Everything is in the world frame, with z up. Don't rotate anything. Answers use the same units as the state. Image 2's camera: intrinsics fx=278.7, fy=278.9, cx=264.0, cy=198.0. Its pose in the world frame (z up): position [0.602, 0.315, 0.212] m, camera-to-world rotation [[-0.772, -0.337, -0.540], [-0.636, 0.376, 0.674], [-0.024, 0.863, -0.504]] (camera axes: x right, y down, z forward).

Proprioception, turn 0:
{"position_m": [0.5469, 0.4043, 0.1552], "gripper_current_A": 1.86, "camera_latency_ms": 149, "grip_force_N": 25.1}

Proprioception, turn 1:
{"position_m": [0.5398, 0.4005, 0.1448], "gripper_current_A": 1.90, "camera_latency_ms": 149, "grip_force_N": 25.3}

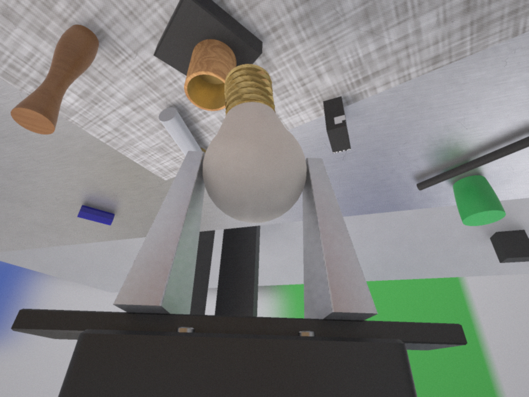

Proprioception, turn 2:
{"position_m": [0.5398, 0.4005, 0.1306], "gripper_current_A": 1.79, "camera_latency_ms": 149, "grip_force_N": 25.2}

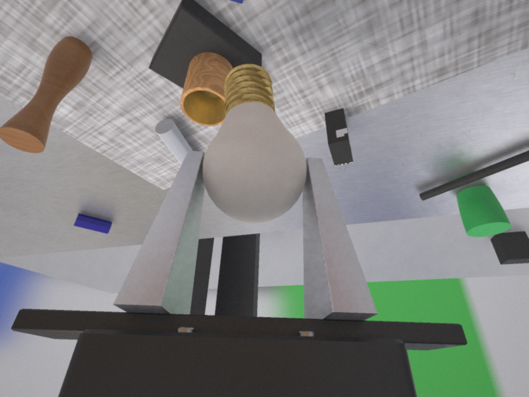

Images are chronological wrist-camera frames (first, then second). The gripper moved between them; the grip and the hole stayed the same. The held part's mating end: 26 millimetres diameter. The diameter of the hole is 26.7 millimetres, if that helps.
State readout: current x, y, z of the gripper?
[0.5398, 0.4005, 0.1306]
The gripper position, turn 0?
[0.5469, 0.4043, 0.1552]
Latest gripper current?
1.79 A
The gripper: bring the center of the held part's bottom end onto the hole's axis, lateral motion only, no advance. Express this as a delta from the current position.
[0.0078, 0.0334, 0.0000]
